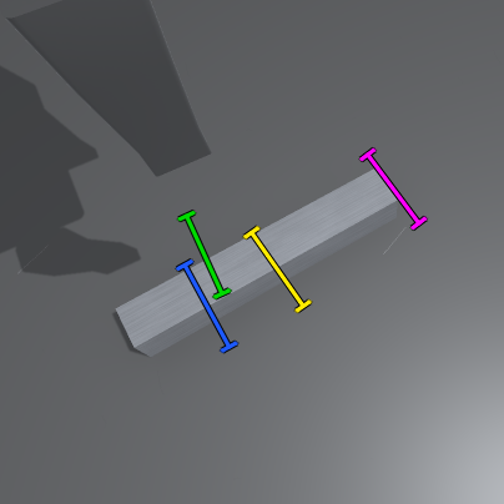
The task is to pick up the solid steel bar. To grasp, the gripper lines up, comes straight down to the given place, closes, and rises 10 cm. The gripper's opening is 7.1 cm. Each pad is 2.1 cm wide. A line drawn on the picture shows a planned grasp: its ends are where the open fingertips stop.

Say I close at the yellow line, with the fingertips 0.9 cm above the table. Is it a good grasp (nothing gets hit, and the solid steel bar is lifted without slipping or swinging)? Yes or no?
Yes
